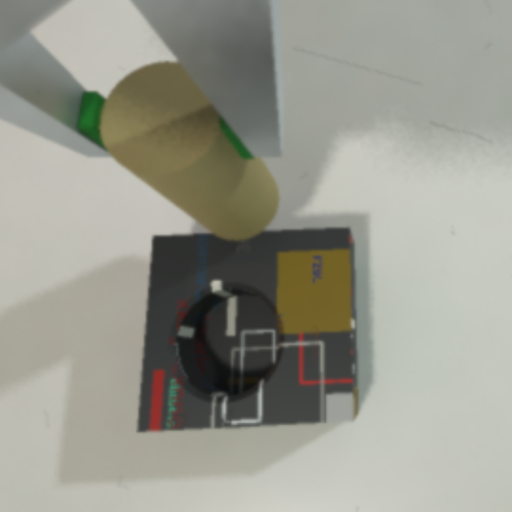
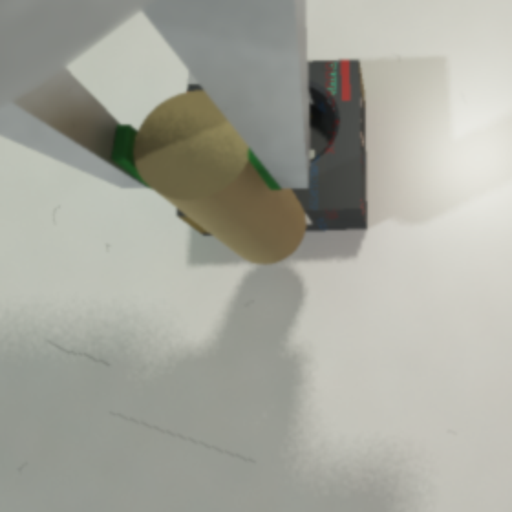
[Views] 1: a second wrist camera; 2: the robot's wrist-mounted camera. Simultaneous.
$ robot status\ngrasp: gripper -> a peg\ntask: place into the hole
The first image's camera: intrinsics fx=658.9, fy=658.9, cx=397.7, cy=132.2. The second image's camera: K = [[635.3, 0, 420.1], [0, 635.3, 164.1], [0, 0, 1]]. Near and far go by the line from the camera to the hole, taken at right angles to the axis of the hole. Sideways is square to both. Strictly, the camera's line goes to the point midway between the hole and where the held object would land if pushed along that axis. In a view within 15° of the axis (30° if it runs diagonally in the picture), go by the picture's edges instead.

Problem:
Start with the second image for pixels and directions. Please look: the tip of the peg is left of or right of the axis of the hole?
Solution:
Left

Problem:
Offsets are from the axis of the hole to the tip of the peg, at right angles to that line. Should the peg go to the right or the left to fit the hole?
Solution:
It should go to the right.
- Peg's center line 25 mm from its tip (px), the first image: (210, 169)
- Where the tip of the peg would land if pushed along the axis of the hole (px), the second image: (274, 233)
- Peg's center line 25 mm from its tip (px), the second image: (240, 196)

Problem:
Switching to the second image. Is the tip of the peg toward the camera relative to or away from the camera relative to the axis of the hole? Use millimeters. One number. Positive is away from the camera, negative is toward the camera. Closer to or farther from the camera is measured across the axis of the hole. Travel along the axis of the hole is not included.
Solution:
-24.8
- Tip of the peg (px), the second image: (267, 225)
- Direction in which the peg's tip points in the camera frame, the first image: [-0.01, 0.33, 0.94]
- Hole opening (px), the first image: (226, 341)
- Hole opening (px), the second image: (290, 121)
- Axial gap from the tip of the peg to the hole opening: 8.3 mm
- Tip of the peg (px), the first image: (238, 199)
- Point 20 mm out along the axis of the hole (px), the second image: (275, 88)
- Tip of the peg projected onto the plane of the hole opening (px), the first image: (246, 208)
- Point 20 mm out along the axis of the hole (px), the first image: (202, 337)

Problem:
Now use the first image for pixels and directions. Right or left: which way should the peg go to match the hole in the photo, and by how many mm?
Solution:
Left, 2.1 mm

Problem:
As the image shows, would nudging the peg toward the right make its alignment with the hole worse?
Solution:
Yes
